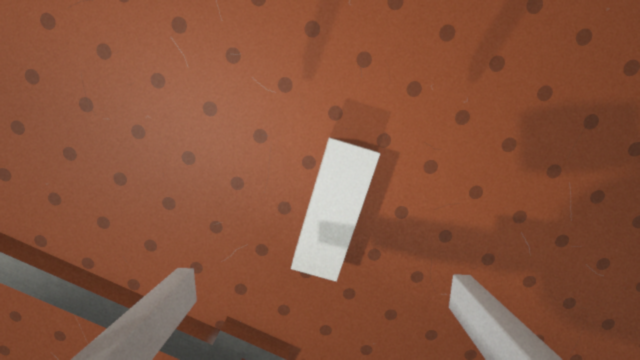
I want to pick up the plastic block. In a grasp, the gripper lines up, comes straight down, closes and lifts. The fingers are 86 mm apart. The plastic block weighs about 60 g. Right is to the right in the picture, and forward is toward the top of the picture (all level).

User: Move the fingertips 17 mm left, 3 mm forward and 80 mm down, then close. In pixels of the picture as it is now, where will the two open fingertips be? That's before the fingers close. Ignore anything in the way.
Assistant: (231, 205) and (363, 208)

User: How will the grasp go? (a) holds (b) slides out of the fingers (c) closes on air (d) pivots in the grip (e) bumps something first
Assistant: a

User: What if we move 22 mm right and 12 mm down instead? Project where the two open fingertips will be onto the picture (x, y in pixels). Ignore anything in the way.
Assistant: (268, 267) and (494, 272)

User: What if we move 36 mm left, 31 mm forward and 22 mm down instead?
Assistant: (126, 181) and (339, 185)

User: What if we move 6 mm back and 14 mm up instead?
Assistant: (171, 335) and (474, 343)
